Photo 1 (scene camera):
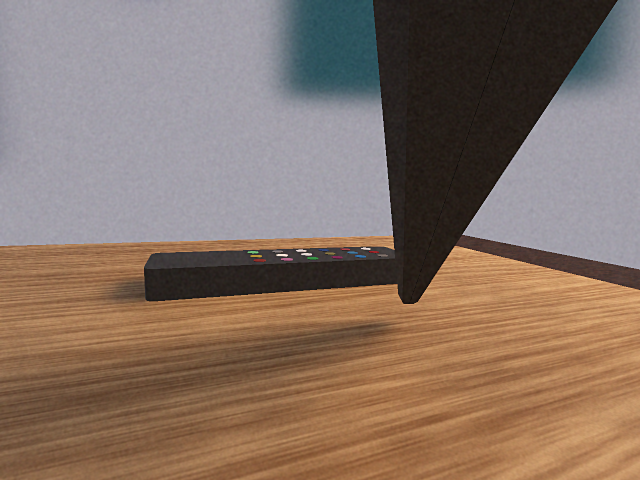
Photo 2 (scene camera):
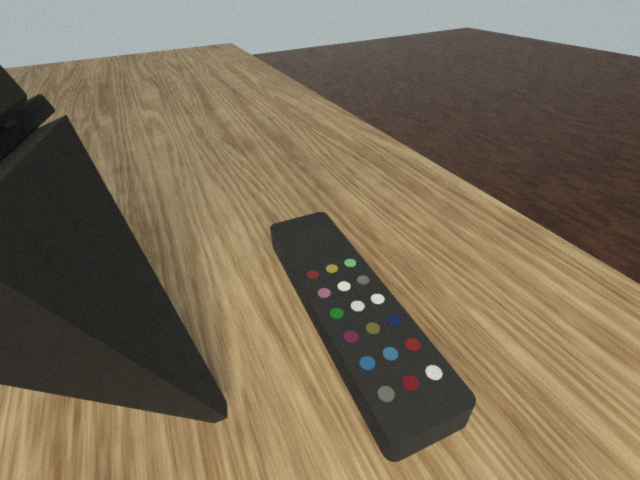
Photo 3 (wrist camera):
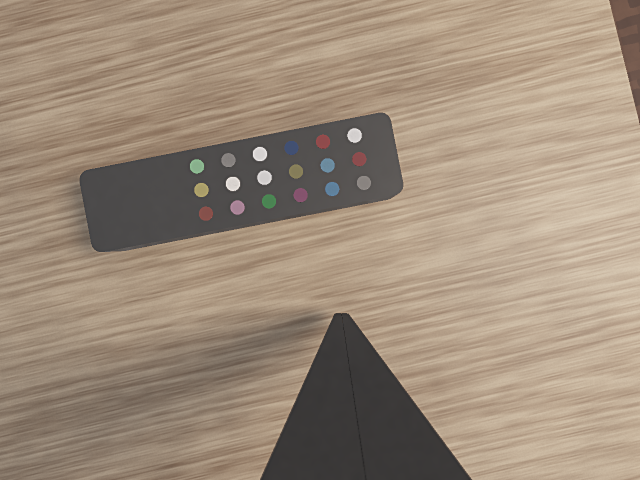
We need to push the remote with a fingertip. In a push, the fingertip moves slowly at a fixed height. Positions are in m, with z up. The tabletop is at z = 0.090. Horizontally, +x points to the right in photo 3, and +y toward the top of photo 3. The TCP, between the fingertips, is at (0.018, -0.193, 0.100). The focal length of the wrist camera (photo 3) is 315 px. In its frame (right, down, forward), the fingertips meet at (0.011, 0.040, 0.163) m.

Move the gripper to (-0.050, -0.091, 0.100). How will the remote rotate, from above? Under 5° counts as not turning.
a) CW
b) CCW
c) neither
b
